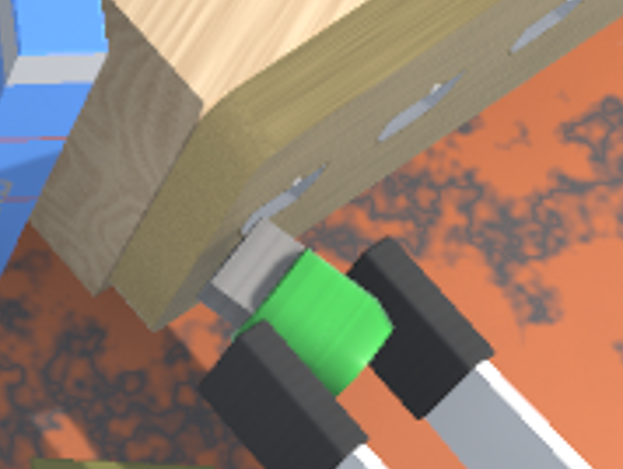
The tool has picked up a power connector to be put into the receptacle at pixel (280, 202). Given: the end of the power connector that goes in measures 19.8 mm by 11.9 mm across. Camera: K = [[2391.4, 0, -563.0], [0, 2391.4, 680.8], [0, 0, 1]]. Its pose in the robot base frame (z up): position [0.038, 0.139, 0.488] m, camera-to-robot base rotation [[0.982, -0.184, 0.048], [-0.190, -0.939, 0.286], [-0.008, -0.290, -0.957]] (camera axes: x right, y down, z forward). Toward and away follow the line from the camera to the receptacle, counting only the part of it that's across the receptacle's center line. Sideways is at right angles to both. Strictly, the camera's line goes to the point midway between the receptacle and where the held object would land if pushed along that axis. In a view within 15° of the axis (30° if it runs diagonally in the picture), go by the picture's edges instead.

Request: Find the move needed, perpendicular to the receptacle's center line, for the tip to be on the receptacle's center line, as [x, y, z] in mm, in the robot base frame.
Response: [15.9, 7.1, 1.4]

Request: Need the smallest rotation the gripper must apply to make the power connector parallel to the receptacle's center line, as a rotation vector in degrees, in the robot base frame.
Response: [-4, -2, -16]

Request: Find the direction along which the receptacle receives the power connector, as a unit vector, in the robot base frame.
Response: [-0.41, 0.91, 0.00]

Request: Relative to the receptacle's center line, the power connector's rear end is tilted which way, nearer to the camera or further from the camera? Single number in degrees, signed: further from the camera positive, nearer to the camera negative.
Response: 12

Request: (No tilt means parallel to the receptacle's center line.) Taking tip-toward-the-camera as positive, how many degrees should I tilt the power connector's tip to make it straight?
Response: -12 degrees

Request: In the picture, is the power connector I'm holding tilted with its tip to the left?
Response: Yes
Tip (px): (224, 261)
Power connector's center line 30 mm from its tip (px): (344, 350)
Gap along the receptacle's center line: 3 mm
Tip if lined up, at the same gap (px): (291, 214)
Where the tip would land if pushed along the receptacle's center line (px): (213, 249)
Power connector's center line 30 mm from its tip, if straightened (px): (321, 372)
